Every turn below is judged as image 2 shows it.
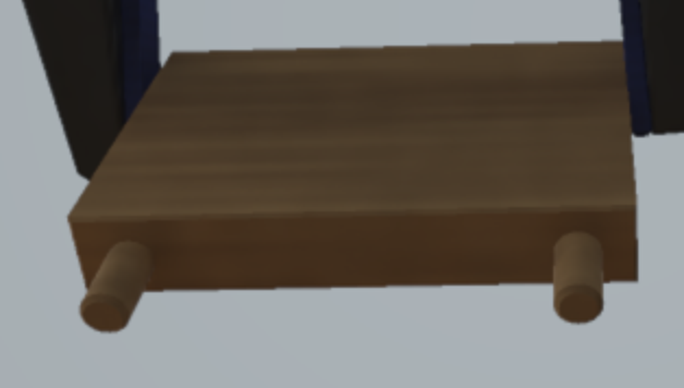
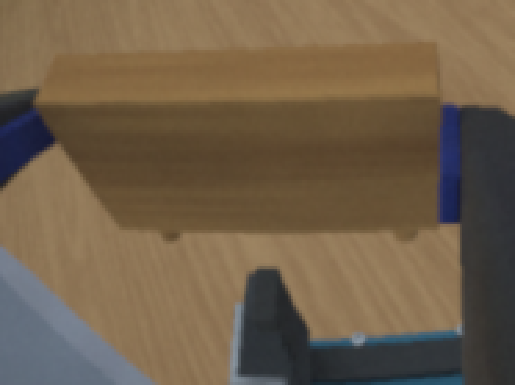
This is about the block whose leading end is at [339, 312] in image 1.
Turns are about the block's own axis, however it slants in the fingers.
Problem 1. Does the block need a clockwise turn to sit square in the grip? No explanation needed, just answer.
Yes
